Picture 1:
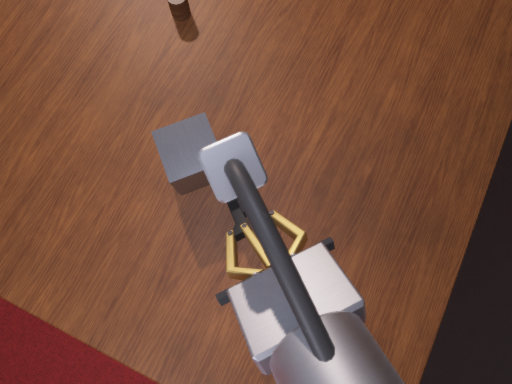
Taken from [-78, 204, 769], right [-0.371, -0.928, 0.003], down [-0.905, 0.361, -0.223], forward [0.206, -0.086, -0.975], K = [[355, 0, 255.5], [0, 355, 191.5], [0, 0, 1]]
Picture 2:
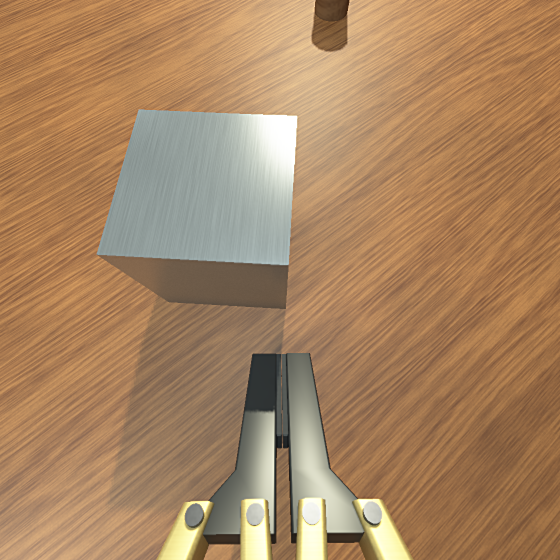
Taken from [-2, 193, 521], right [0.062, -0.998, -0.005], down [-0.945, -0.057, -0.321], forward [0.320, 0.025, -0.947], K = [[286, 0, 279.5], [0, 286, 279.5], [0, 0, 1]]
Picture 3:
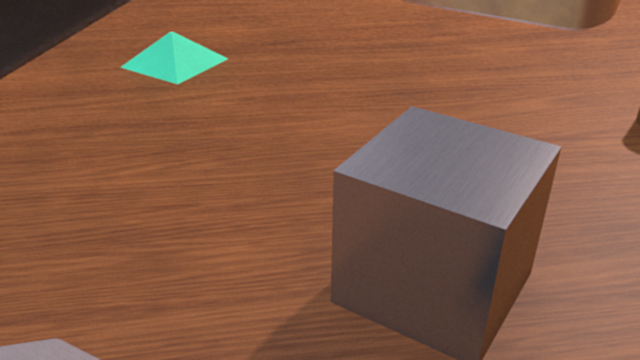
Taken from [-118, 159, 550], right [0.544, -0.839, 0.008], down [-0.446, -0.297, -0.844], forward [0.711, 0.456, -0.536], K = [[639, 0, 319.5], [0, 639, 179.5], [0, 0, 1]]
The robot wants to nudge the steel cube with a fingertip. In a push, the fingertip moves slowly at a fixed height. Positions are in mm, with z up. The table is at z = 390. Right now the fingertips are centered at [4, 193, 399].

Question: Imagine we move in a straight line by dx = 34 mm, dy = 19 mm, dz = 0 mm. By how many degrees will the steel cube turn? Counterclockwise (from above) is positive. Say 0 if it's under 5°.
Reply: 0
